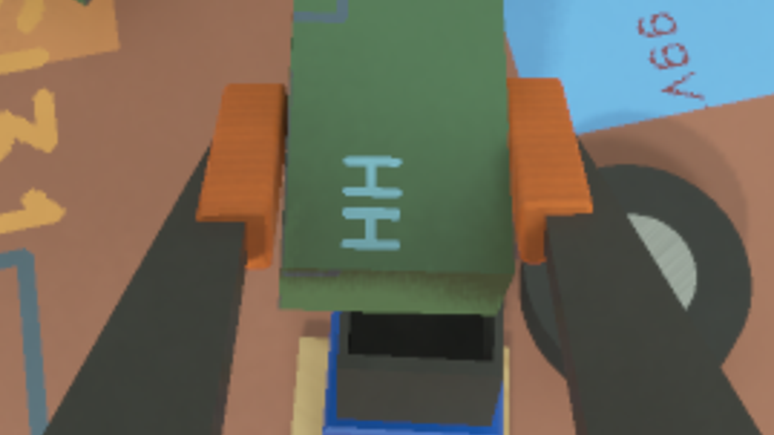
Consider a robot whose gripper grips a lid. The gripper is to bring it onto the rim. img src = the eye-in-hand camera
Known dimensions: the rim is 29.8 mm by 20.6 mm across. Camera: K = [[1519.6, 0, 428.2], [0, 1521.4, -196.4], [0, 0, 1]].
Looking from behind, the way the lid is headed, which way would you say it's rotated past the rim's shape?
Counterclockwise.
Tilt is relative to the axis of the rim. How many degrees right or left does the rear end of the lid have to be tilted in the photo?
3° left.
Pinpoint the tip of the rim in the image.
(424, 255)
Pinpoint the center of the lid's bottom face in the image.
(388, 168)
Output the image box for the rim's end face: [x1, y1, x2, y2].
[336, 145, 504, 377]
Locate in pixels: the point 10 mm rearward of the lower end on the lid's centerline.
(396, 133)
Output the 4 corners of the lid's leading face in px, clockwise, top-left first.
(291, 35), (487, 43), (496, 315), (277, 310)
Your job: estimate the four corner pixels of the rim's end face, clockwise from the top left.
(352, 145), (504, 153), (503, 377), (336, 368)
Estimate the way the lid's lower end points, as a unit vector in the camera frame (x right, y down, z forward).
[-0.10, 0.58, 0.81]
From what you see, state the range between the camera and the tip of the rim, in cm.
20.5 cm
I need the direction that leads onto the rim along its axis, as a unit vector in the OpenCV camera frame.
[-0.05, 0.63, 0.78]
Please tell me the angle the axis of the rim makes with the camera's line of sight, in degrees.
23
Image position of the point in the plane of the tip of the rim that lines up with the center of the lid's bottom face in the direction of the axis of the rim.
(383, 254)
